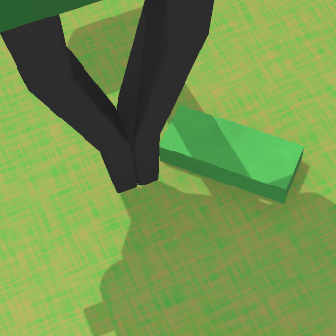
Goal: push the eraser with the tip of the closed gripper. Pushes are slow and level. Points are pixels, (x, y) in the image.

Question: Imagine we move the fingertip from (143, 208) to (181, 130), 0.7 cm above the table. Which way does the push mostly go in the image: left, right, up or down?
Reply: up

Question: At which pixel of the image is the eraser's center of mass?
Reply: (231, 153)

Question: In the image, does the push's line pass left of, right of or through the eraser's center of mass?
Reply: Left of it

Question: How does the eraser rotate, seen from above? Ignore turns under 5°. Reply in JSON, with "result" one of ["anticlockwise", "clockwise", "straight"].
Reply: {"result": "clockwise"}
